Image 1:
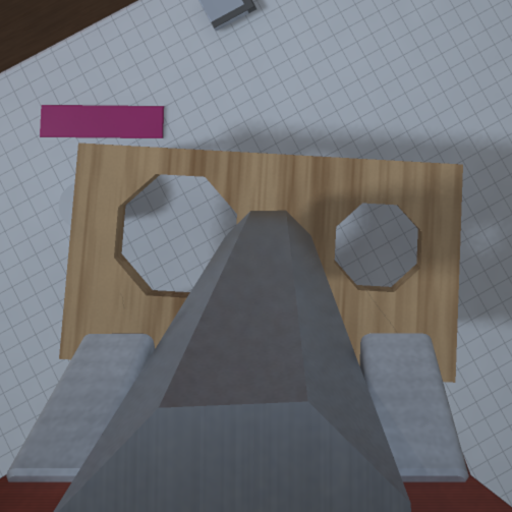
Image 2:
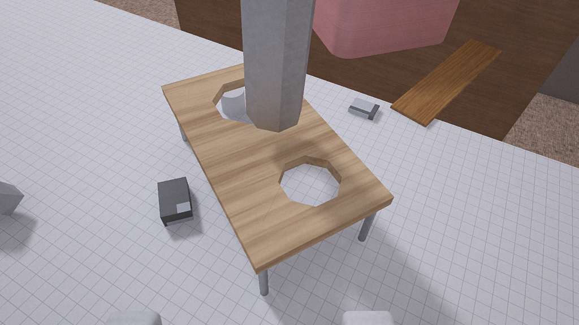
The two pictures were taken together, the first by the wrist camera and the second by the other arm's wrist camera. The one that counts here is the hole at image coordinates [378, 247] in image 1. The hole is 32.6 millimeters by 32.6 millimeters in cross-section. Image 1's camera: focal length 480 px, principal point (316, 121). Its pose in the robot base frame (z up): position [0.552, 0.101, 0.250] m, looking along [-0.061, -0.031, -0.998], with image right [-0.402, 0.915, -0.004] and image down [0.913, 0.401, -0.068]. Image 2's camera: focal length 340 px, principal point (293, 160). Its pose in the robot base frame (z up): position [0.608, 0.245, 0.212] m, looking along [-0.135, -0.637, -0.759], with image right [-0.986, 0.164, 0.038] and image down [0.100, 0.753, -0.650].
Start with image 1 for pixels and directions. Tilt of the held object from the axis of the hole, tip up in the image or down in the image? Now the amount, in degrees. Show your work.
Tip at (268, 253)
50 mm back along its center line: (263, 298)
If it were straight, that would be at (246, 297)
The difference has a component of 1.8 px down in the image
At about 4.29 px/mm, that's 1.8 / 4.29 = 0.4 mm
Its back end leans asin(0.4 / 50) = 0° that way
=> 0 deg

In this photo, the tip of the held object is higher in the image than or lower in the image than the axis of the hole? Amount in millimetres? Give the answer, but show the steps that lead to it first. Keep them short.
Tip at (268, 253), hole at (378, 247)
Gap along the axis ≈ 17.9 mm
Pushed straight in, it lands at (273, 243)
Its miss has a component of 3.4 px up in the image
Scale that way ≈ 2.68 px/mm
Offset = 3.4 / 2.68 = 1.3 mm
=> higher, 1.3 mm
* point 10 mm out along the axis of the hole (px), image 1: (381, 252)
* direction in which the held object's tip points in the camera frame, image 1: [-0.08, 0.06, 1.00]
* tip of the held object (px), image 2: (274, 111)
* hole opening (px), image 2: (310, 179)
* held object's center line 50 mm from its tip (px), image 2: (277, 33)
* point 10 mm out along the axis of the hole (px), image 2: (311, 167)
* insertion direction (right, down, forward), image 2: [-0.04, 0.65, 0.76]
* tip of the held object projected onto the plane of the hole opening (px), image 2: (274, 134)

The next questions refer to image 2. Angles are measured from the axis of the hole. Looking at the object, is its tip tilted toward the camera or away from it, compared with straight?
away

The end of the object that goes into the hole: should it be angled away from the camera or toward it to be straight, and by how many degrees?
Toward the camera, 4°
